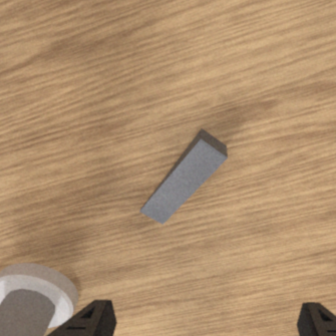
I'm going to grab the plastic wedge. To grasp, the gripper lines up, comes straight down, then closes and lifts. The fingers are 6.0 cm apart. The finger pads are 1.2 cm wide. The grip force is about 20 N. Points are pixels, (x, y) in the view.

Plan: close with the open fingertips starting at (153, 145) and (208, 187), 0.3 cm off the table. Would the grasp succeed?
Yes.
